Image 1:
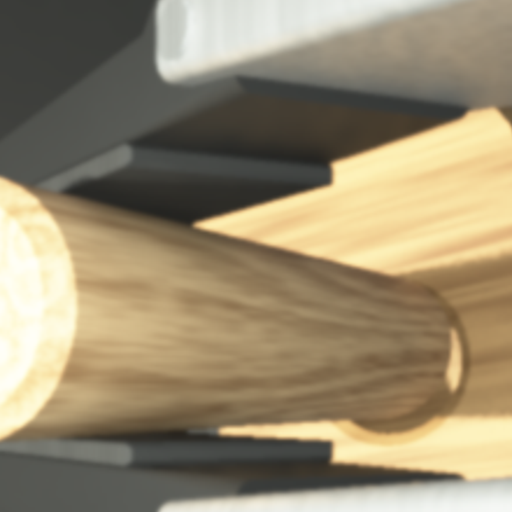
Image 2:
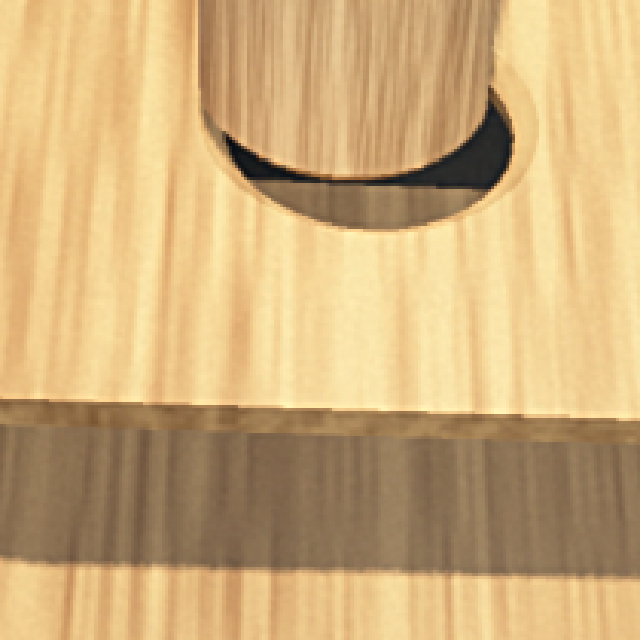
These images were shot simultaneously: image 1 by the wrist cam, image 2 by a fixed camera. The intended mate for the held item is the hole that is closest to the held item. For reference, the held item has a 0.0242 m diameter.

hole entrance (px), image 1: (384, 361)
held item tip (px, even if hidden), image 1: (382, 347)
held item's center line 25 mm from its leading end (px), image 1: (325, 342)
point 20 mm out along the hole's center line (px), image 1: (332, 358)
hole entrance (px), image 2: (370, 116)
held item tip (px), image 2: (342, 104)
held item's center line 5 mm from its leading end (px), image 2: (345, 54)
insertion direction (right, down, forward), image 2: [-0.10, 0.58, 0.81]
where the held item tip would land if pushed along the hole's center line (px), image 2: (342, 112)
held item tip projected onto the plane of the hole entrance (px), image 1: (384, 347)
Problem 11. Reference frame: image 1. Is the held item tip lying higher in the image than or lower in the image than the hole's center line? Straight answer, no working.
higher
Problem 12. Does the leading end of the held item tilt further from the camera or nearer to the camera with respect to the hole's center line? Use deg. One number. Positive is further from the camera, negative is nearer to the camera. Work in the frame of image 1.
3
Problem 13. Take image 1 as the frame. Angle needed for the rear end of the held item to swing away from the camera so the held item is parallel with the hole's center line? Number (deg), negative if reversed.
3
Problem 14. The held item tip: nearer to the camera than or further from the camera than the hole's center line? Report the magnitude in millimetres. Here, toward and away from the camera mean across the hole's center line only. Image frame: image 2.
further, 0.3 mm
